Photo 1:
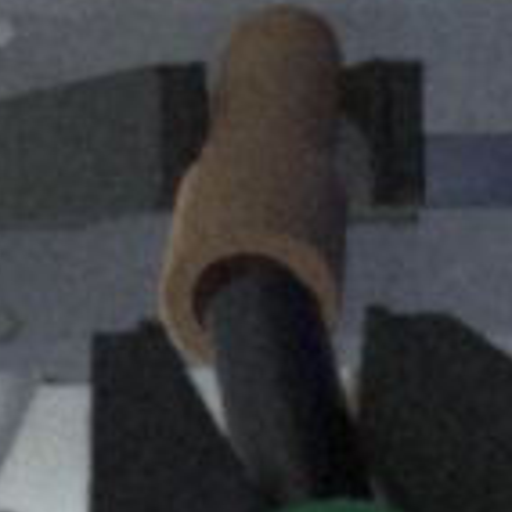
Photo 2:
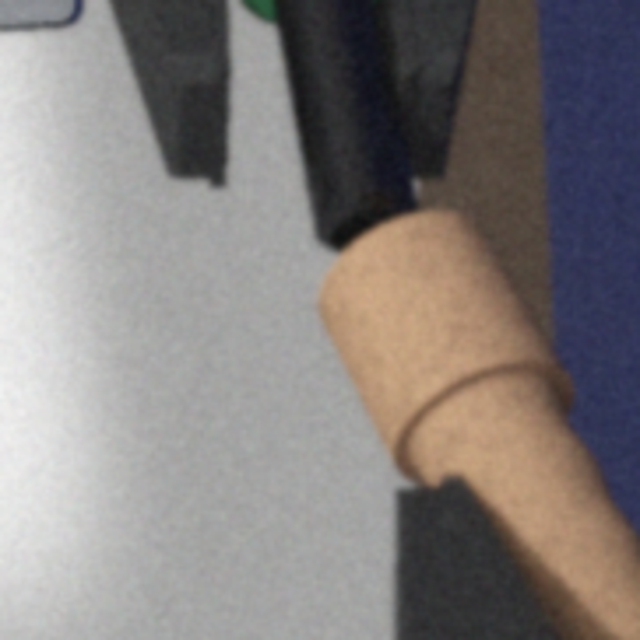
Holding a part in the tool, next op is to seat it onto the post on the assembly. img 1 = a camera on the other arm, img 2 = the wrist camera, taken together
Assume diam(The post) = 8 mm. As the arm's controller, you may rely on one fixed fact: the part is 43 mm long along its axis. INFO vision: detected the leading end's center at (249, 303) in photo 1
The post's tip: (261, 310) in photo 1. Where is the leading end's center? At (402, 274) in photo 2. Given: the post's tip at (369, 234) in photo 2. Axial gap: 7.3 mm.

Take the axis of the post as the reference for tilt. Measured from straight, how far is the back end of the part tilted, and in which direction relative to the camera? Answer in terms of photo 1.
9°, away from the camera
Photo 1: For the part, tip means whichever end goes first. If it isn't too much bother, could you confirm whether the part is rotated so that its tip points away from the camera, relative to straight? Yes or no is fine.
No
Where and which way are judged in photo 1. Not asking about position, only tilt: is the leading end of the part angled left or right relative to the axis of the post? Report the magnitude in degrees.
left, 10°
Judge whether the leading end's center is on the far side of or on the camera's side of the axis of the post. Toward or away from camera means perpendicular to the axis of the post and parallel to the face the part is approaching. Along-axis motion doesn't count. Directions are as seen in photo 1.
far side
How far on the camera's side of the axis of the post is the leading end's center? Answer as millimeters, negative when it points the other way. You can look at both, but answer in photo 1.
-4.8
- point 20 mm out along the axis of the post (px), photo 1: (224, 151)
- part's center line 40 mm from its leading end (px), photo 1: (281, 70)
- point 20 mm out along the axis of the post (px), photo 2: (415, 463)
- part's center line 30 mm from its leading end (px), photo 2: (585, 614)
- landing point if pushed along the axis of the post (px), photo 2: (385, 194)
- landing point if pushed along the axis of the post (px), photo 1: (263, 365)
